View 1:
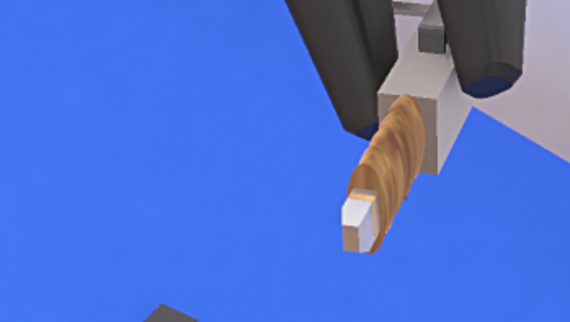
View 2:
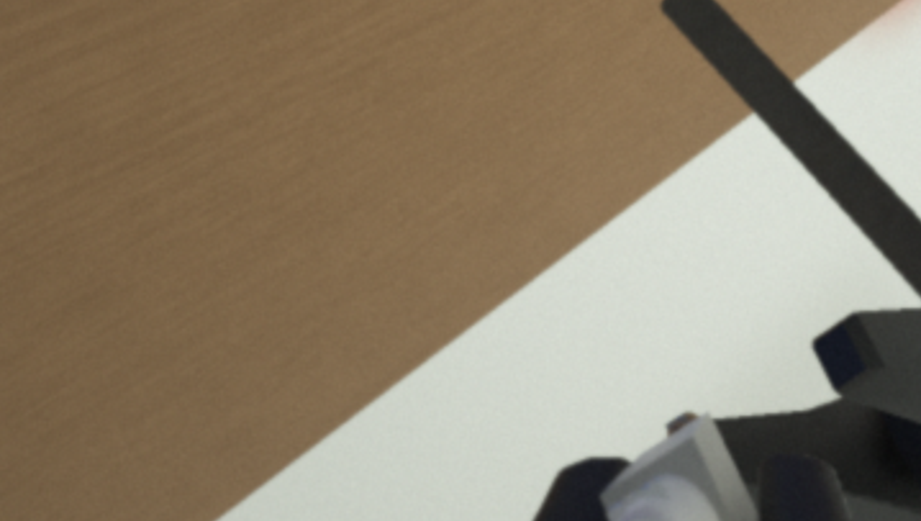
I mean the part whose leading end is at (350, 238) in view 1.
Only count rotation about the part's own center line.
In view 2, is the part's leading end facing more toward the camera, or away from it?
Away
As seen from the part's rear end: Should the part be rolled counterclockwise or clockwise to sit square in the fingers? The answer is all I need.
Clockwise
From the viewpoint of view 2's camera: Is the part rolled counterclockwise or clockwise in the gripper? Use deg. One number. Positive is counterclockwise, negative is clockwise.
+29
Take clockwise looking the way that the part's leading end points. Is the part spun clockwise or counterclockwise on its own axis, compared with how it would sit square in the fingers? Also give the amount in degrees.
29 degrees counterclockwise
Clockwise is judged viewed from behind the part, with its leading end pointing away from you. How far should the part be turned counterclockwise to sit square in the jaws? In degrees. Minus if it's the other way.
-29
